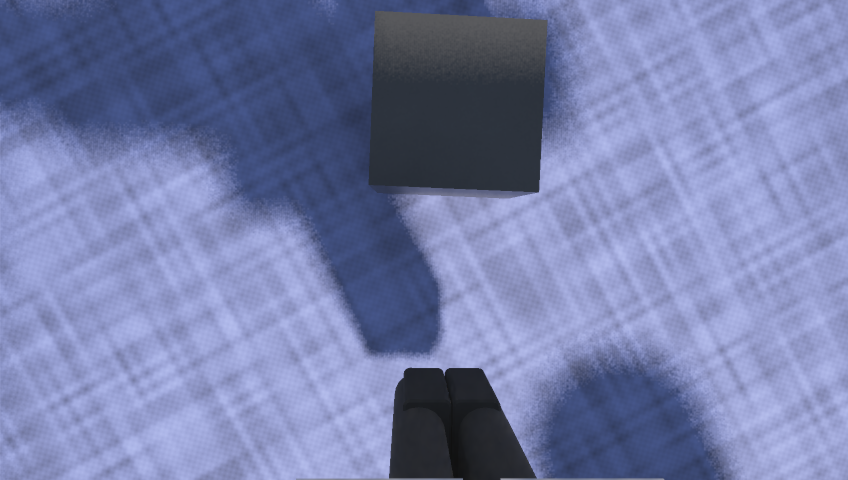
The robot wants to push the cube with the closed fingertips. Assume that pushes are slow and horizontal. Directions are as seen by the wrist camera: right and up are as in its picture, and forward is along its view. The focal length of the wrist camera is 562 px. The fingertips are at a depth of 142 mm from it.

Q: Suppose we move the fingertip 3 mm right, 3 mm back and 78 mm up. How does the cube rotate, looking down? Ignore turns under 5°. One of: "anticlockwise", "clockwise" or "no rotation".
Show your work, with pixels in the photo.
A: The push goes from [443, 420] to [453, 108].
In the photo, it goes mostly up.
The center of mass is at [451, 118]. Projected to the push's height, it's at [455, 108].
The push's line passes through the center of mass.
Pushing up, through the center of mass, slides it with almost no turn.
Answer: no rotation

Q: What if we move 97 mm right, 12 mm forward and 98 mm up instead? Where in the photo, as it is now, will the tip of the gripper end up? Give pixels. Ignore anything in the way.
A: [795, 48]
